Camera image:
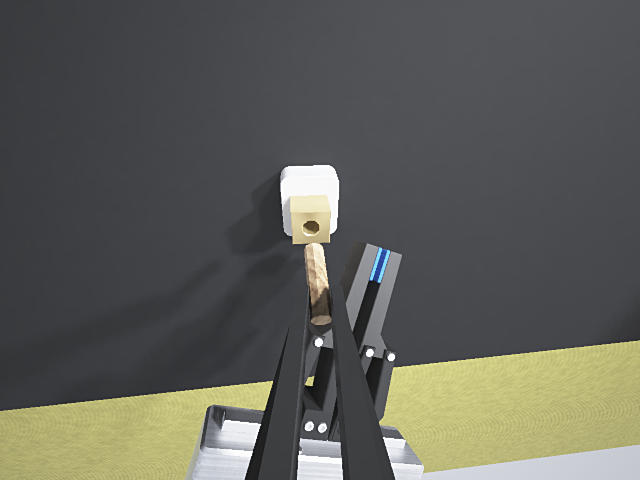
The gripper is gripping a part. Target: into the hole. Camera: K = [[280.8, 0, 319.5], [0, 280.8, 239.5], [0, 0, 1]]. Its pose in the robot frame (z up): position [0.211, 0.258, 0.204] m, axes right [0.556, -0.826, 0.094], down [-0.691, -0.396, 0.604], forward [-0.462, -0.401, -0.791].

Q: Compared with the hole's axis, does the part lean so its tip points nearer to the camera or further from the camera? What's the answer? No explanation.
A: nearer

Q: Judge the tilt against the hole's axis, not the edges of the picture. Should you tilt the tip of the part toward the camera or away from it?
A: away

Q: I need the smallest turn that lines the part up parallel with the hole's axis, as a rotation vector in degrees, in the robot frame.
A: [-7, 9, 0]

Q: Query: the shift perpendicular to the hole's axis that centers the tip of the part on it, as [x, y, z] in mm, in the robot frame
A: [1.2, 0.9, 0.0]

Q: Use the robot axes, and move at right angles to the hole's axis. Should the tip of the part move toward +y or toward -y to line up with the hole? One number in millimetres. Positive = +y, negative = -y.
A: +1

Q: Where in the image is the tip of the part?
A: (313, 248)

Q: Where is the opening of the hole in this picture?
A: (311, 228)

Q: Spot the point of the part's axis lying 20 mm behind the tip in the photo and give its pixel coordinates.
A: (316, 277)

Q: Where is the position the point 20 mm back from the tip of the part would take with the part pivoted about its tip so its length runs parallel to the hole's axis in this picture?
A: (316, 272)

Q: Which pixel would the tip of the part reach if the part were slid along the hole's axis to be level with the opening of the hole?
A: (311, 230)

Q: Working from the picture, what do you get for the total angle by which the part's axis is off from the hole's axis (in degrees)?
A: 11 deg
